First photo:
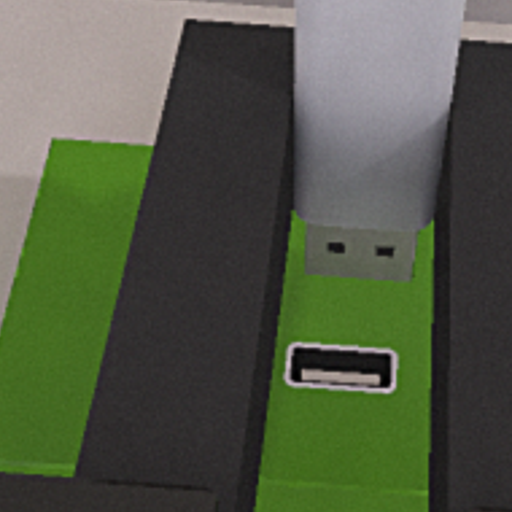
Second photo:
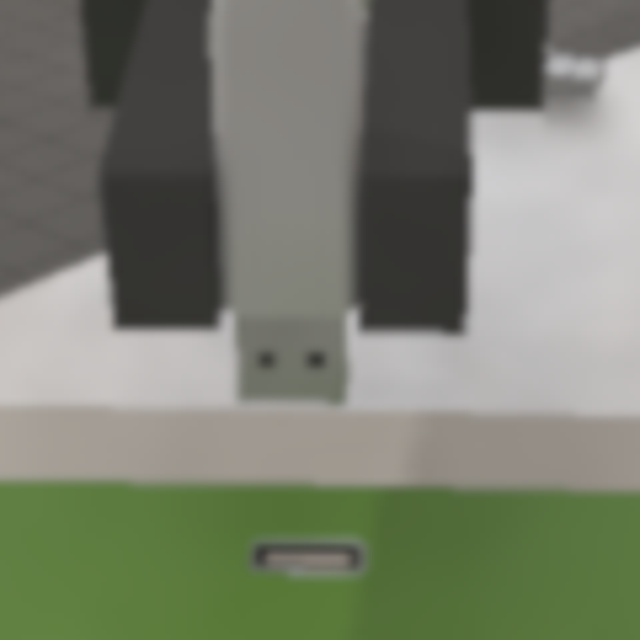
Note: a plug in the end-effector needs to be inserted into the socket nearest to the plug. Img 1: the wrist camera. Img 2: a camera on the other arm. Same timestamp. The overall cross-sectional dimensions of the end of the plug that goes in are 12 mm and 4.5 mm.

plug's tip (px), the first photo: [359, 262]
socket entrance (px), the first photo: [341, 367]
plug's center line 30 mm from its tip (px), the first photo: [373, 81]
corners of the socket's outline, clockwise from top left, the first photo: [292, 346], [392, 353], [391, 389], [288, 381]
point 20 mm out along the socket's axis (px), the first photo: [347, 275]
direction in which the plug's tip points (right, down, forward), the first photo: [-0.06, 0.65, 0.76]
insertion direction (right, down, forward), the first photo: [-0.05, 0.65, 0.76]
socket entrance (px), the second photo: [307, 557]
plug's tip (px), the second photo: [293, 394]
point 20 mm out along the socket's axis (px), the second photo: [305, 412]
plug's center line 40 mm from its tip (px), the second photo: [287, 55]
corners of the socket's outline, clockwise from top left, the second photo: [255, 543], [361, 545], [359, 570], [252, 568]
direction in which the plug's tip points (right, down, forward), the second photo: [-0.01, 0.78, 0.62]
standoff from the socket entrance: 22.4 mm
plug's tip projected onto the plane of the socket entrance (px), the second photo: [296, 557]
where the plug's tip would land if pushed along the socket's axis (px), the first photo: [351, 367]

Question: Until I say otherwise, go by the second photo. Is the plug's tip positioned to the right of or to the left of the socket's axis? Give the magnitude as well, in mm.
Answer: left, 1.3 mm

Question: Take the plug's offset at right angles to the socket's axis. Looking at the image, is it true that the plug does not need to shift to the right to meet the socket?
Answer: No
